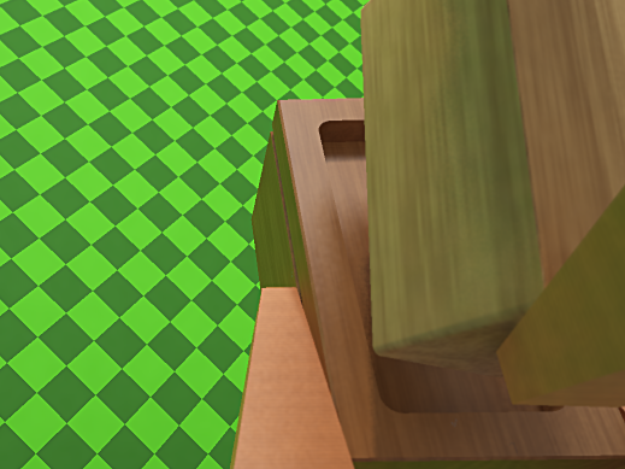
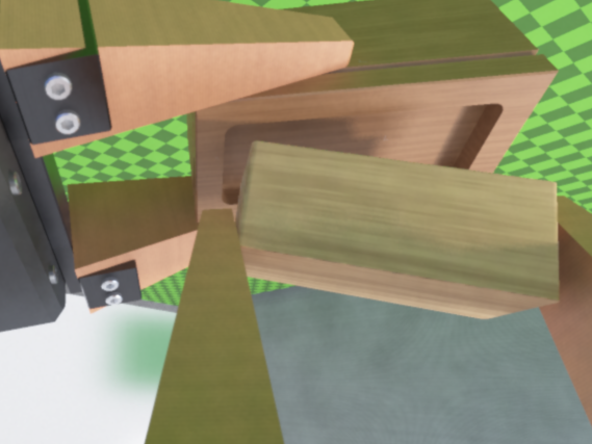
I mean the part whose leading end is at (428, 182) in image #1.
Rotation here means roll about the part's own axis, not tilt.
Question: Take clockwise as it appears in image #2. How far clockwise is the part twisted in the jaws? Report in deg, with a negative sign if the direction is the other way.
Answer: -3
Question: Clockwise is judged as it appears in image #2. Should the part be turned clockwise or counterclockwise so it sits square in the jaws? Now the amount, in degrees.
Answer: Clockwise, 3°
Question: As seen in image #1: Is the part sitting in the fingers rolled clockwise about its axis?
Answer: No
